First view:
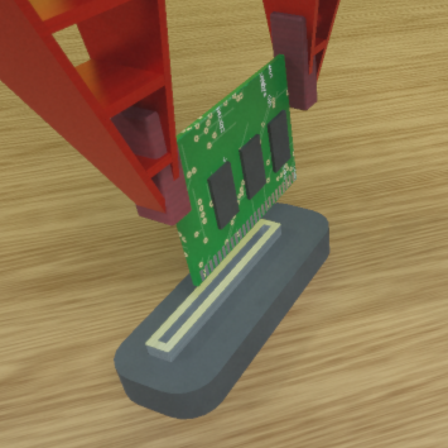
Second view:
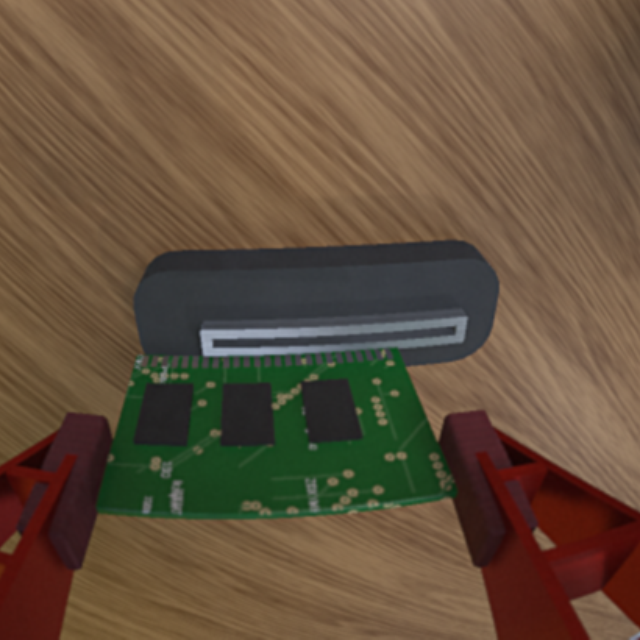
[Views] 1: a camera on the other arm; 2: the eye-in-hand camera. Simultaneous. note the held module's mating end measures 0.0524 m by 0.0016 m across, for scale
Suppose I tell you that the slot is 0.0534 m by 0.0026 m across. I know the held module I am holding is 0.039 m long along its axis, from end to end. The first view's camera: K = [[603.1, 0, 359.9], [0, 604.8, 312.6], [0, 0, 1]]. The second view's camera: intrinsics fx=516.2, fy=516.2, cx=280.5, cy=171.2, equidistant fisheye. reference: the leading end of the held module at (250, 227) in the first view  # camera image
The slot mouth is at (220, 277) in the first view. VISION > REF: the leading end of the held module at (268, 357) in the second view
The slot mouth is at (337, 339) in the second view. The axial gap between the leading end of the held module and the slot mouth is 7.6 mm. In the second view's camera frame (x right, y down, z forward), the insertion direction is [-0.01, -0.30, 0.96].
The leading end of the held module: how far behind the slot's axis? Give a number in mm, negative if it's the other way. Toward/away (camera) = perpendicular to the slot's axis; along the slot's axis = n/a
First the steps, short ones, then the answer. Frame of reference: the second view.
The second view: leading end at (268, 357), slot at (337, 339)
The first view: leading end at (250, 227), slot at (220, 277)
Let g be the gap along the axis, d the offset away from the second view's camera, and s the offset to the right in the second view
s ≈ -14.4 mm
In the second view it looks 1.1 mm out along the axis: 0.6 g + 0.8 d + 0.09 s = 1.1
In the first view it looks 10.7 mm across the axis (right is positive): -0.81 d - 0.58 s = 10.7
Solving: g = 7.9 mm, d = -2.9 mm
Final answer: -2.9
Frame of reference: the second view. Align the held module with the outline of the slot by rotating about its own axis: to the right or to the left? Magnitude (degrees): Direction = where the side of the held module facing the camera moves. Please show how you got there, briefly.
Across its leading end, its midline runs from (140, 357) to (393, 349)
Matched to the slot, that would run from (141, 360) to (393, 346)
So it's rolled about 2° to the right
Final answer: 2° left
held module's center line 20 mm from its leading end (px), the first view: (239, 165)
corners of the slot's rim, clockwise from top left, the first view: (263, 224), (271, 226), (166, 343), (157, 340)
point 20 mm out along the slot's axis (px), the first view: (208, 216)
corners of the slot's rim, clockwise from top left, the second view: (211, 338), (457, 325), (455, 335), (212, 348)
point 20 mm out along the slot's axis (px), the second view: (348, 402)
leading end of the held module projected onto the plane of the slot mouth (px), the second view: (268, 335)
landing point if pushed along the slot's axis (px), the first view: (253, 249)
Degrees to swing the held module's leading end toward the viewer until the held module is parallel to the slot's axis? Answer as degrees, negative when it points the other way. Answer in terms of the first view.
2
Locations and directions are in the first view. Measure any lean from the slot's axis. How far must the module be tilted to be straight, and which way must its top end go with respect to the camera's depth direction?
2 degrees, top end away from the camera
